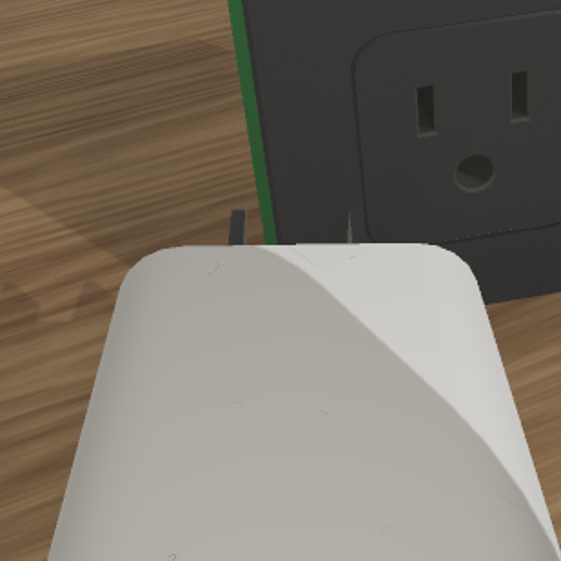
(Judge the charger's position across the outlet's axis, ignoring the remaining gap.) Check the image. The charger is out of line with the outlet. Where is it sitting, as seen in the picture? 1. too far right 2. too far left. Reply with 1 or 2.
2
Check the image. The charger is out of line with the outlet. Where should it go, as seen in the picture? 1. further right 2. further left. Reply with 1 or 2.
1
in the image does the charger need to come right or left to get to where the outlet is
right
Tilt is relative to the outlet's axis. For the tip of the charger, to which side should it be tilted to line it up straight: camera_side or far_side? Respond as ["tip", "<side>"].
["tip", "camera_side"]
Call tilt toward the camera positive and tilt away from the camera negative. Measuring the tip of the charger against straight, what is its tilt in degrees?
-3°
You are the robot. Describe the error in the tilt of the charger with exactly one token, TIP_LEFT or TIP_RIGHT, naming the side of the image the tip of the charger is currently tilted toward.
TIP_RIGHT
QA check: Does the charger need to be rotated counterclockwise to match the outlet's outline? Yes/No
Yes
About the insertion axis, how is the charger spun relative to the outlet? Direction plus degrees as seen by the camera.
CW 6°
